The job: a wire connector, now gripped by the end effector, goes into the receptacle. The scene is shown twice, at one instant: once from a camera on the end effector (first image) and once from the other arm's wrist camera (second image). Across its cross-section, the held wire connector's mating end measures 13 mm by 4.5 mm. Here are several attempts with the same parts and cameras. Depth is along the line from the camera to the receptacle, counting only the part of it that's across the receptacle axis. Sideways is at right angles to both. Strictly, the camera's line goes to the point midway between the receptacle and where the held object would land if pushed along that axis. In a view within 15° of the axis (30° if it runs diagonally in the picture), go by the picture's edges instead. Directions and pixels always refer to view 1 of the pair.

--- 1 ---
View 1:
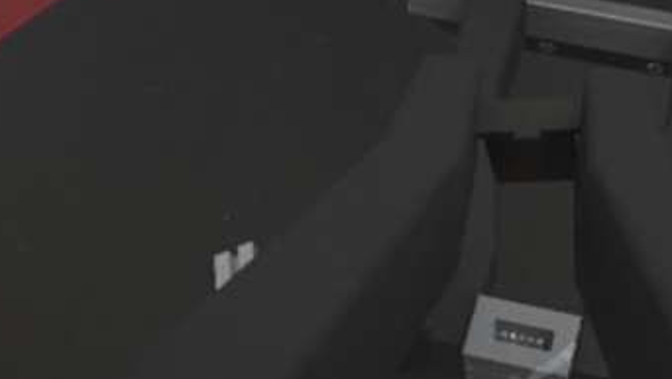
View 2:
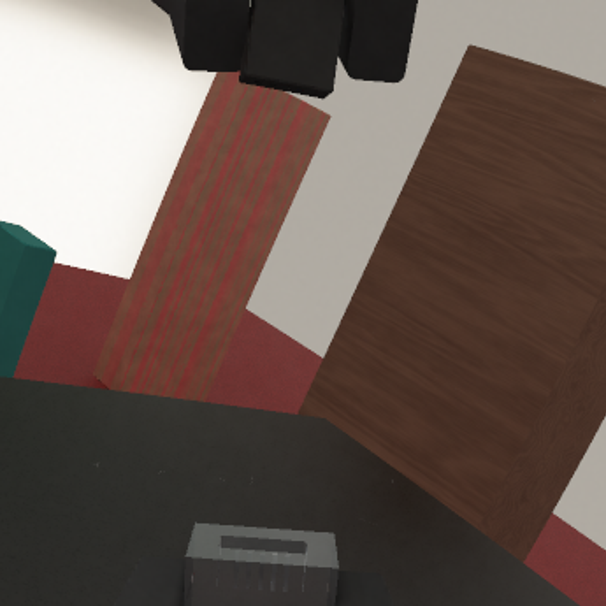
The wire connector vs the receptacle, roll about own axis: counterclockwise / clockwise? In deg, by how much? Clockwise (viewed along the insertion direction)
Counterclockwise, 13°

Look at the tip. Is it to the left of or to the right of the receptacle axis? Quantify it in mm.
Right, 1.7 mm

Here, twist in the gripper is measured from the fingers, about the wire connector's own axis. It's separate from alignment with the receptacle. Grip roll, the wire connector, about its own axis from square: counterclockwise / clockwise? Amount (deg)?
Counterclockwise, 5°

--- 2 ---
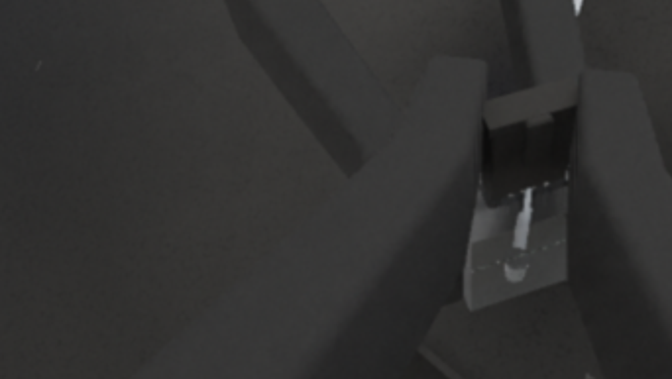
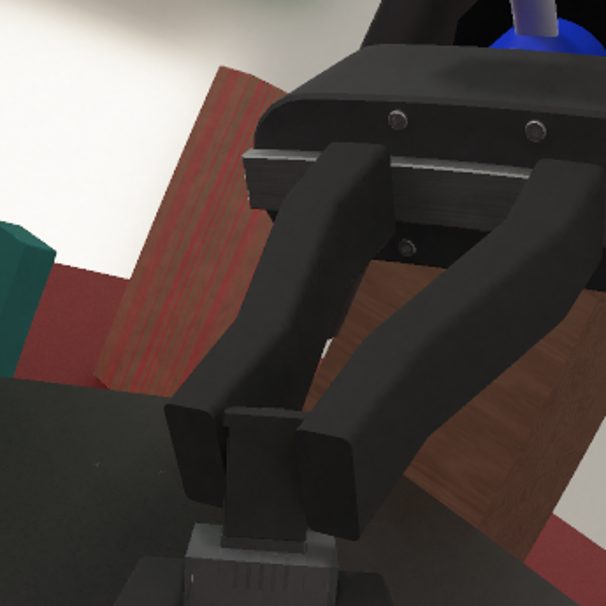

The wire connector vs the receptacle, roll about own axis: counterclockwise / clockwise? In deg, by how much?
0°

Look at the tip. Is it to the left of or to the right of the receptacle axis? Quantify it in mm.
0.0 mm

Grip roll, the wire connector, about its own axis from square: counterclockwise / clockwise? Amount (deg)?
Counterclockwise, 26°

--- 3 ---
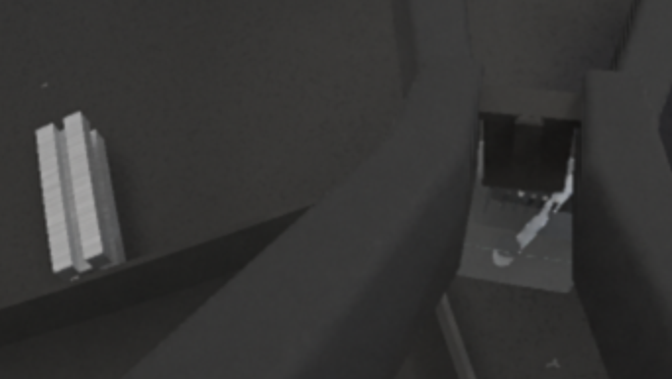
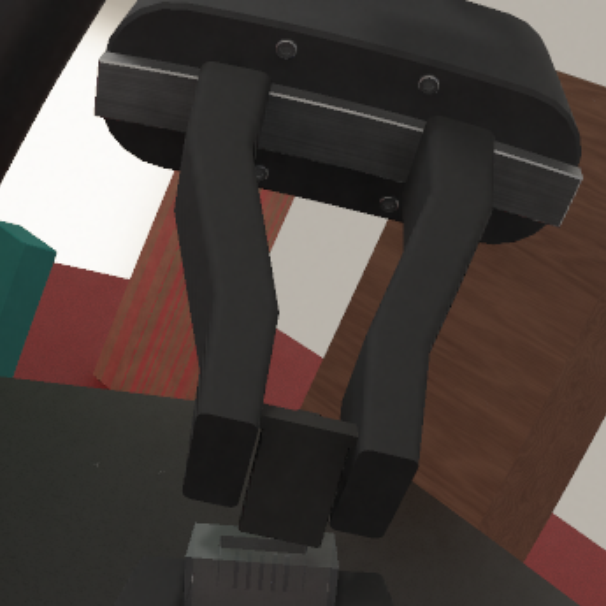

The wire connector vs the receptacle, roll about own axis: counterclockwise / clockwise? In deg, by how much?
Counterclockwise, 1°

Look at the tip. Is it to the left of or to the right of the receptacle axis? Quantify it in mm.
Left, 2.5 mm

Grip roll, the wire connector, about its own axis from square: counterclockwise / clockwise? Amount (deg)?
0°

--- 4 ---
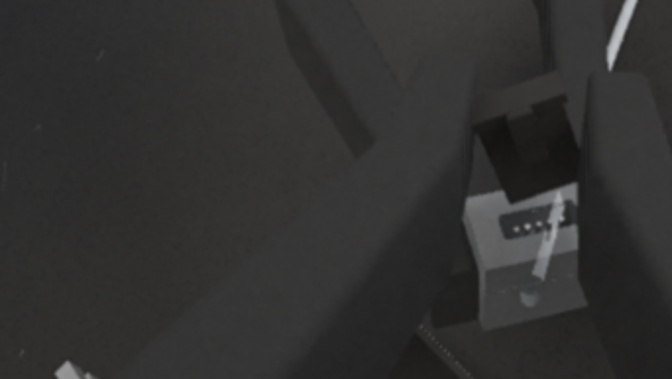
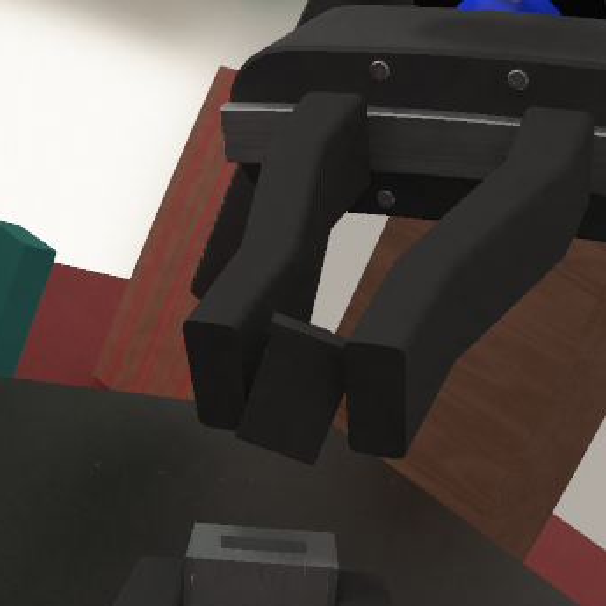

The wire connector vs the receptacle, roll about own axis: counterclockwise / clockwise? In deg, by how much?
Clockwise, 3°

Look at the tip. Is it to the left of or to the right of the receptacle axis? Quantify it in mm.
Right, 0.4 mm

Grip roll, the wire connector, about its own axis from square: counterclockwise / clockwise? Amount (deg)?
Counterclockwise, 17°

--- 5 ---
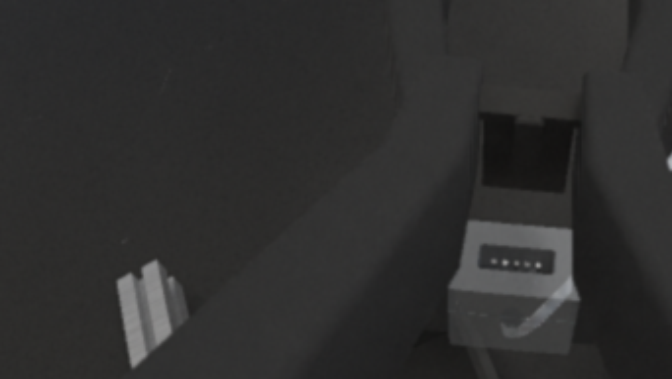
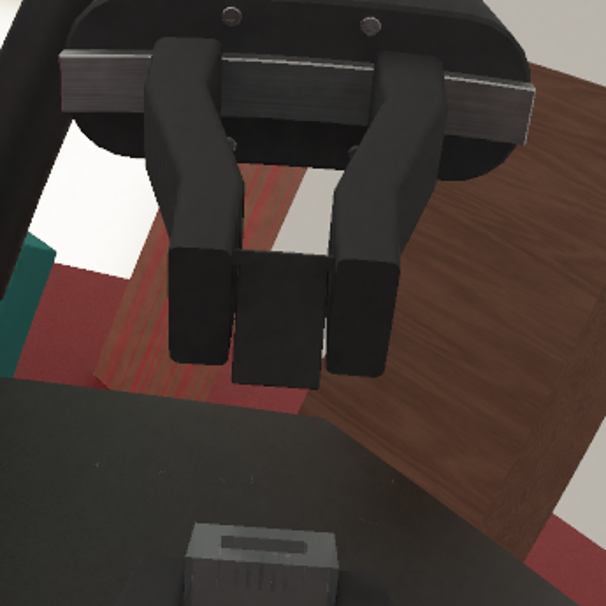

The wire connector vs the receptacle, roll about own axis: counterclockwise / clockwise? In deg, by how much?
0°

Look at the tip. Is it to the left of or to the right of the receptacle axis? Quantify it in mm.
0.0 mm

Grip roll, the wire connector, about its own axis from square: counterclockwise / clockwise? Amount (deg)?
0°

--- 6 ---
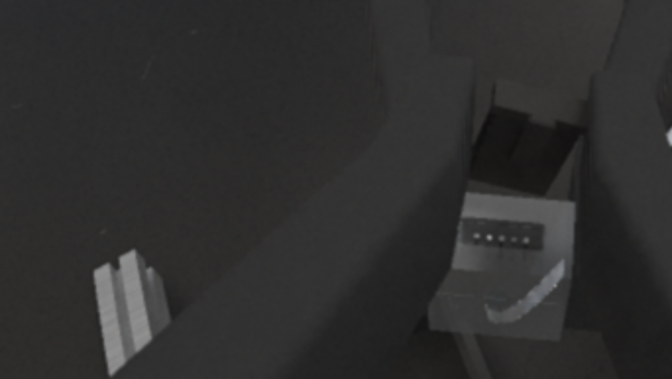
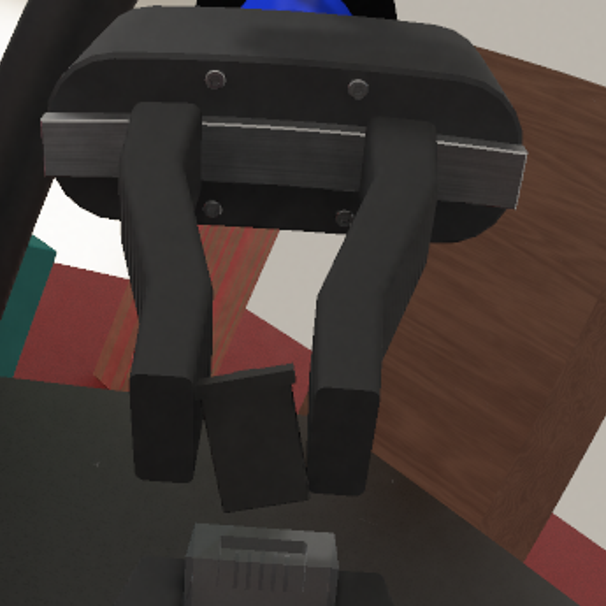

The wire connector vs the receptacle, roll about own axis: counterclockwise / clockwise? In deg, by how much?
0°

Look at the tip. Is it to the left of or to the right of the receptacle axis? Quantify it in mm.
Right, 0.1 mm

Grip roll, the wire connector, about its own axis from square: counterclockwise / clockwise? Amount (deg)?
0°
